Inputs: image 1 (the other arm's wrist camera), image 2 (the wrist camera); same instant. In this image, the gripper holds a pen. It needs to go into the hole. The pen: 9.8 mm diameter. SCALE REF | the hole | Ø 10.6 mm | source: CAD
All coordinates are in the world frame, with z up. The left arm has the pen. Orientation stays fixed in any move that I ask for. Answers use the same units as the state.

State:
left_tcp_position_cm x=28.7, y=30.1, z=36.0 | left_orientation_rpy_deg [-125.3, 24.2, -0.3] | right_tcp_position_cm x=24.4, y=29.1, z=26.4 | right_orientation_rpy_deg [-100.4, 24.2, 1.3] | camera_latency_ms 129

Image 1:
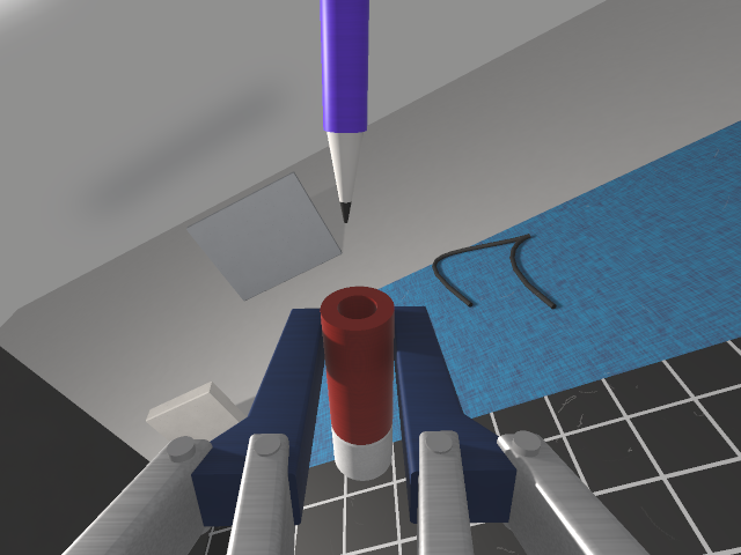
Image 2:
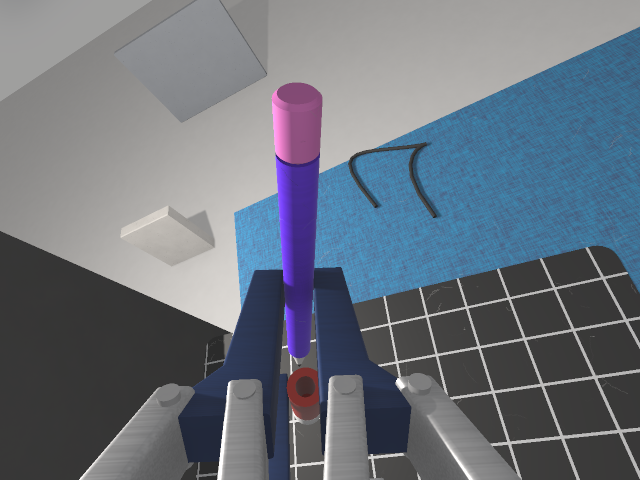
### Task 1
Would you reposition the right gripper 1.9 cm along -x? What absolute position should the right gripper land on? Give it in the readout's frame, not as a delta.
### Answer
x=22.5, y=29.1, z=26.4
